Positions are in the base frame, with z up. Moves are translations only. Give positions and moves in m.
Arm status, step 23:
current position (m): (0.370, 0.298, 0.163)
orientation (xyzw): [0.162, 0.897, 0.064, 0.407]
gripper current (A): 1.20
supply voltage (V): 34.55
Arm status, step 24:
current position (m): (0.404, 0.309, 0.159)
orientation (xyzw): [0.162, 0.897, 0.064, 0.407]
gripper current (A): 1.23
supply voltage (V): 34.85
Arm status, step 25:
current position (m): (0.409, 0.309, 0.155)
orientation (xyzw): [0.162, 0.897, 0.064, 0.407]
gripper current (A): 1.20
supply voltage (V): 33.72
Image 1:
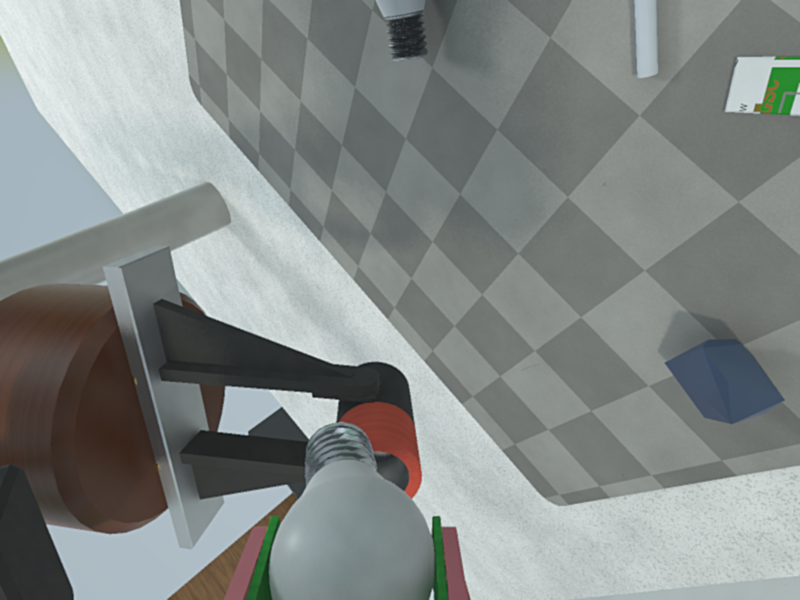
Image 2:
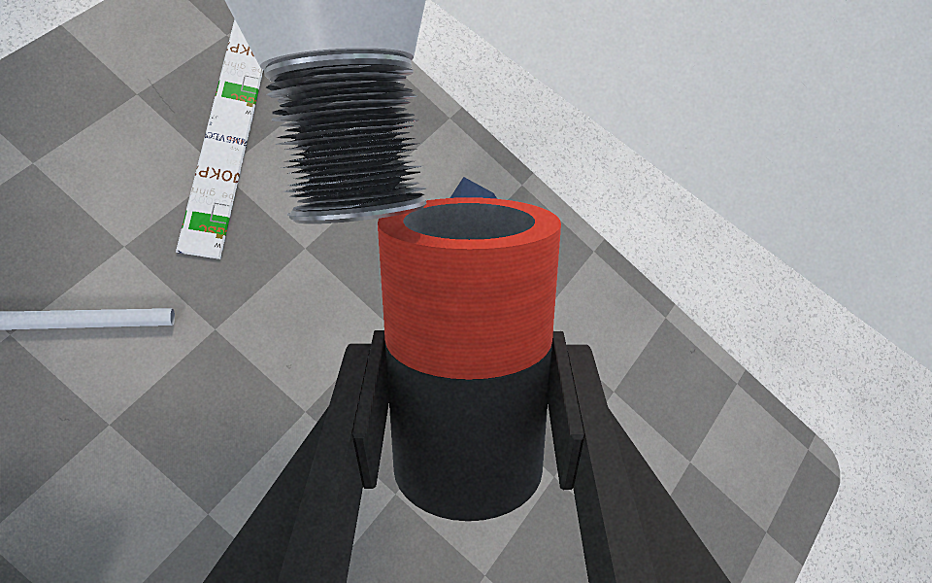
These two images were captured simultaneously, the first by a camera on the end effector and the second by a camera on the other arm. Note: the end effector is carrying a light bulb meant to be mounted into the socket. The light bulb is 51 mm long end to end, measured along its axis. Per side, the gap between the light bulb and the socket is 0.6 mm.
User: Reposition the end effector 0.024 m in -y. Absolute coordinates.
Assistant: (0.409, 0.285, 0.155)
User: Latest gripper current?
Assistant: 1.20 A
